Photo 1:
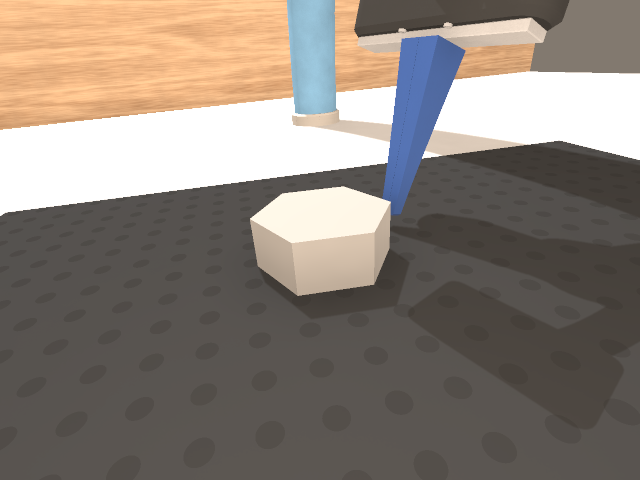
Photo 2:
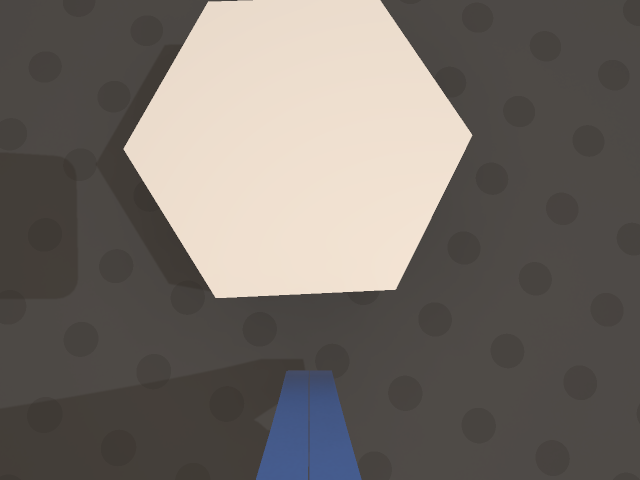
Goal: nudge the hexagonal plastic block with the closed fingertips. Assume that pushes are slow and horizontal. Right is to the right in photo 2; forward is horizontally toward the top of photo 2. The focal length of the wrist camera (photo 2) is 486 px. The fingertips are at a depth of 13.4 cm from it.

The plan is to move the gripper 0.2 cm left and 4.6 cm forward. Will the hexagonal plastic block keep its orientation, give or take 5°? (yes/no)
yes

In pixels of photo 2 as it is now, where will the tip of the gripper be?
(302, 214)

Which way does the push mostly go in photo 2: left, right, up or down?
up

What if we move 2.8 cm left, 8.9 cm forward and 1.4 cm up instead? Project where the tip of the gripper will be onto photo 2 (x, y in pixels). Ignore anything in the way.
(202, 48)

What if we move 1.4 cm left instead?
(259, 380)

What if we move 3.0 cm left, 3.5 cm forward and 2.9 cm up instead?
(173, 243)
